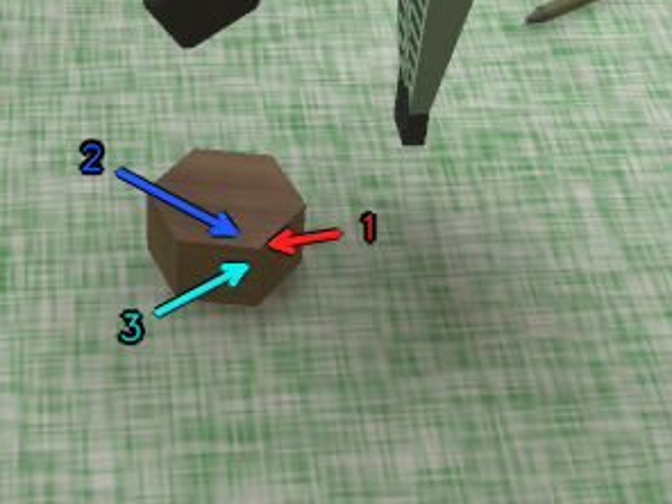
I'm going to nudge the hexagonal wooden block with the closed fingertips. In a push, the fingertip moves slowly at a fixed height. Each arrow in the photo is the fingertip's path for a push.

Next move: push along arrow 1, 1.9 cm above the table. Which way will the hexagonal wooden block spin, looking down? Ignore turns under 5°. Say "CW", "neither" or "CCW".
CW
